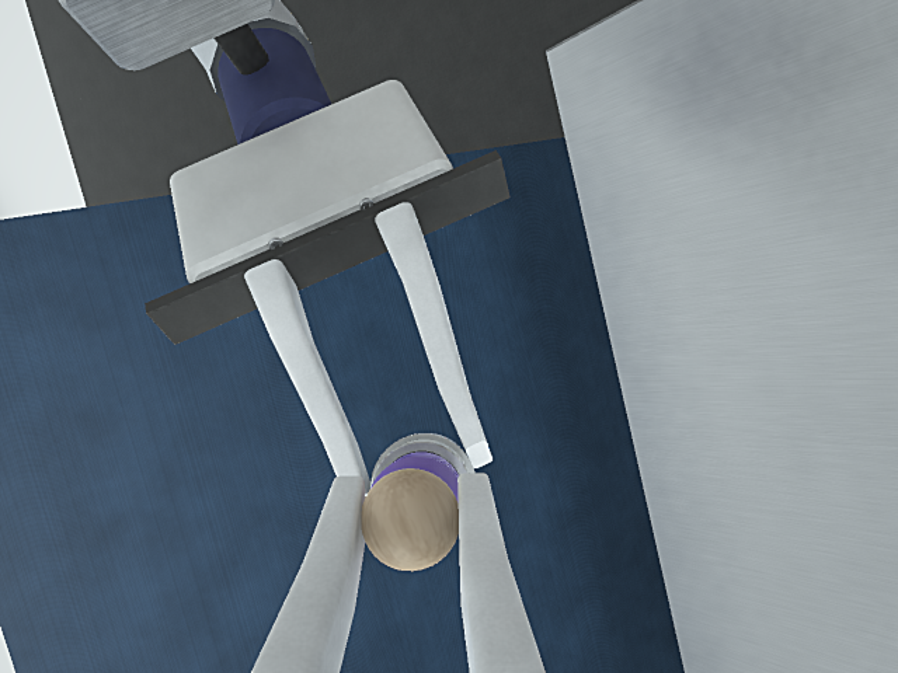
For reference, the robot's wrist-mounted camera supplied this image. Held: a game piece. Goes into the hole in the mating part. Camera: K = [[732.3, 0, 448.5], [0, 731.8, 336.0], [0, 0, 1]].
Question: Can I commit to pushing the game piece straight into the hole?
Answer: Yes. It's lined up and straight, so push it straight in.

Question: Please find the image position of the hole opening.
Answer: (421, 493)

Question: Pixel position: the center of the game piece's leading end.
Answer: (421, 494)

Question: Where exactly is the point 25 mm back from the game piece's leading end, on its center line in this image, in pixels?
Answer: (415, 507)

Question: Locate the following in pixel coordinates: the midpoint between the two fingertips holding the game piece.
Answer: (412, 501)

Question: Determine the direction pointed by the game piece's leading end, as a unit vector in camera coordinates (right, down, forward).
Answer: [0.01, 0.11, 0.99]

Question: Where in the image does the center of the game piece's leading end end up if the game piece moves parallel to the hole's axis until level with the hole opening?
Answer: (421, 493)
